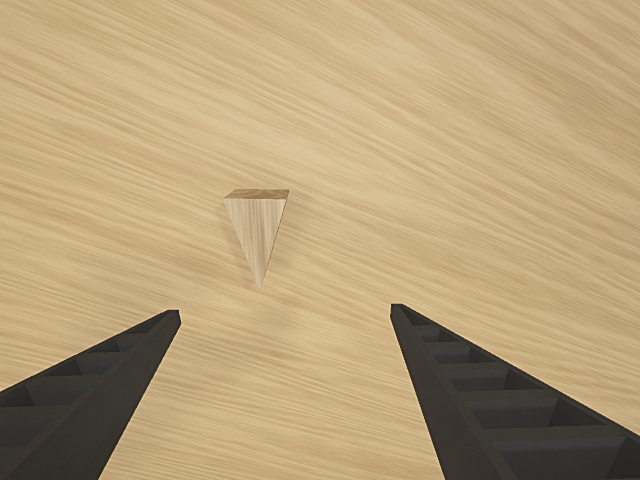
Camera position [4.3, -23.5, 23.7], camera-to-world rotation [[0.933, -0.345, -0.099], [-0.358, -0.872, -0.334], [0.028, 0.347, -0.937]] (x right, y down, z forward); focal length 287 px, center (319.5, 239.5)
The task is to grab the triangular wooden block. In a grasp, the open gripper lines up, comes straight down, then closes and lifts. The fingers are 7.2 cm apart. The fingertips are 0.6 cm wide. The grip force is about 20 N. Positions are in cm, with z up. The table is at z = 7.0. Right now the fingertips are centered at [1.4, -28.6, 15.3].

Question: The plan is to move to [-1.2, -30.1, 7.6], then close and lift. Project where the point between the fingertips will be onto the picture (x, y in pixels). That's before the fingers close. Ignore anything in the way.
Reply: [267, 273]

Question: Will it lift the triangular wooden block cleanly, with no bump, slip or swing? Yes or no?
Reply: Yes
